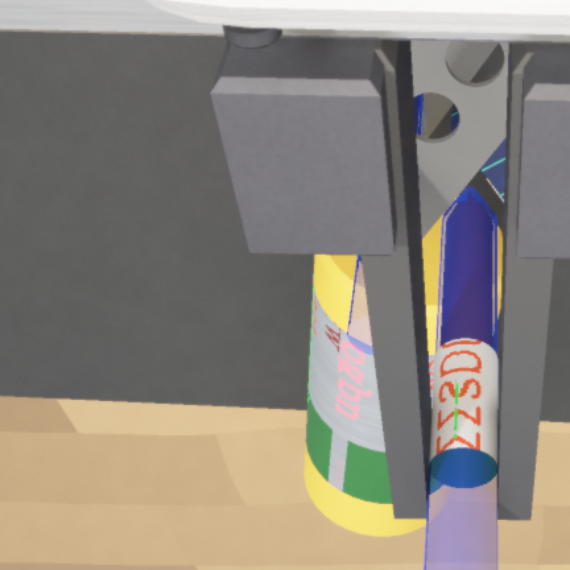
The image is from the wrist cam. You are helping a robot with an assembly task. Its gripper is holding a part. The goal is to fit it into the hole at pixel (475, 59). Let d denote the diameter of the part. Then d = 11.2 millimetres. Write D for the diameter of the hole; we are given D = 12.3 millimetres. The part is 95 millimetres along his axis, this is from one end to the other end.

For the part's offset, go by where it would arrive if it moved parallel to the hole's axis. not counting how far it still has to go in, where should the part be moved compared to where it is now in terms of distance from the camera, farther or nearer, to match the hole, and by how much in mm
nearer, 17.0 mm
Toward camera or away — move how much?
17.0 mm toward the camera.
